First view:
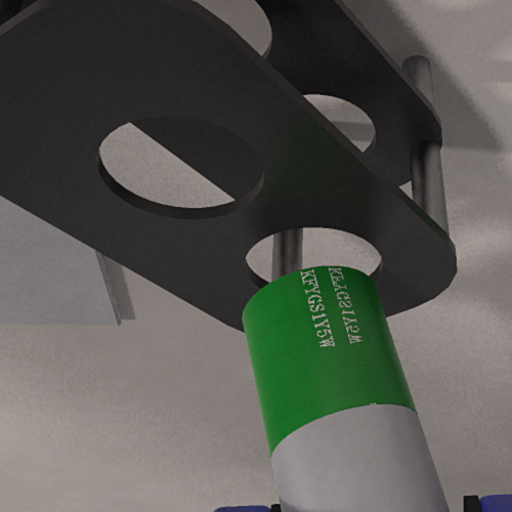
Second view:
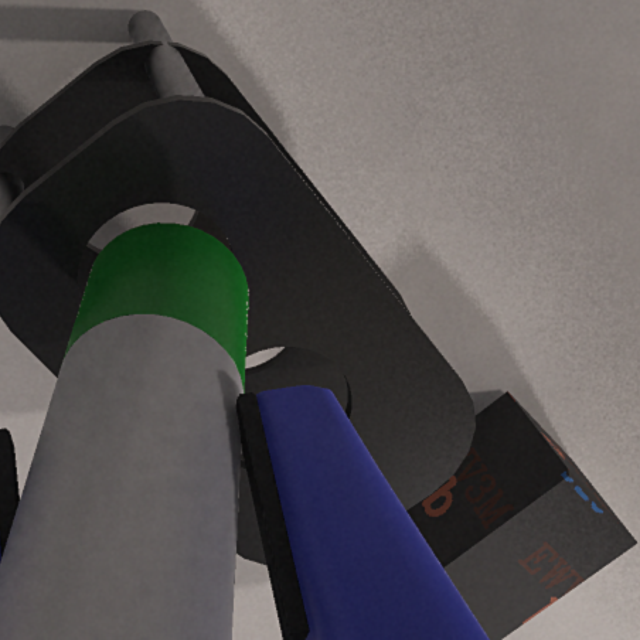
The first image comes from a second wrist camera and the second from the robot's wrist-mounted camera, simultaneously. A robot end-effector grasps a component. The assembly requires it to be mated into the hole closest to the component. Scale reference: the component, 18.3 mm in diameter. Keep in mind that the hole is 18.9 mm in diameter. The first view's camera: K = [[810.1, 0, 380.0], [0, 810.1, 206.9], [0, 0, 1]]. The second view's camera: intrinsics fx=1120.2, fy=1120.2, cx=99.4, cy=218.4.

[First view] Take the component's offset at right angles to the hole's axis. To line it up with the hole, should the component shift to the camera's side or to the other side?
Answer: the camera's side
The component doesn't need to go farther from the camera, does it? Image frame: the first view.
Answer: No, it doesn't.
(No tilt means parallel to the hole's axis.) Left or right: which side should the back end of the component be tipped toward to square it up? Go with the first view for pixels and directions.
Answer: Left
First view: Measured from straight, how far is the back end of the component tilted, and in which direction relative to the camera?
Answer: 2°, toward the camera
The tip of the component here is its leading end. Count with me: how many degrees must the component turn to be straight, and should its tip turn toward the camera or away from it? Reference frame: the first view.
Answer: 2 degrees, toward the camera.
